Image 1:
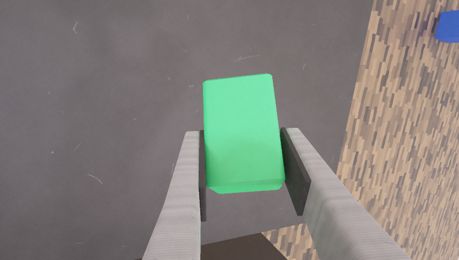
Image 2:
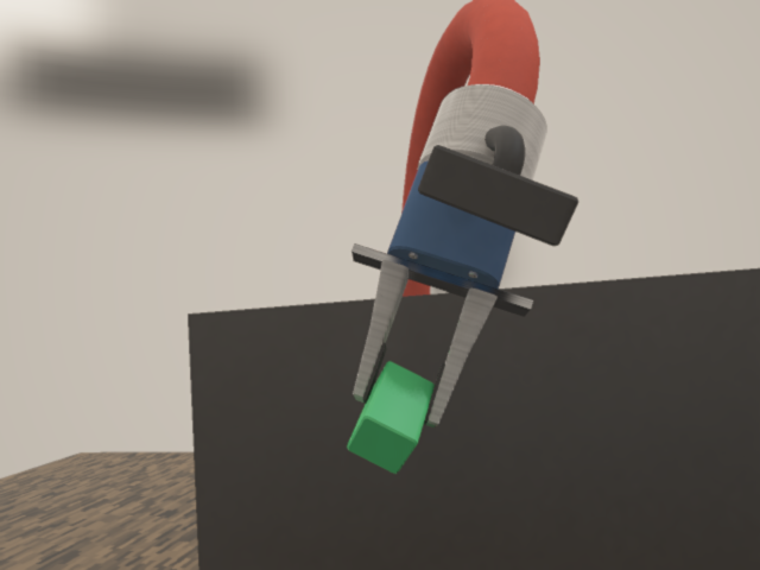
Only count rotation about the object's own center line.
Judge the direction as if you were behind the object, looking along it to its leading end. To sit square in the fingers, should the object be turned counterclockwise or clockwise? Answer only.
clockwise

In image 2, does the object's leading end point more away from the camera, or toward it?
toward
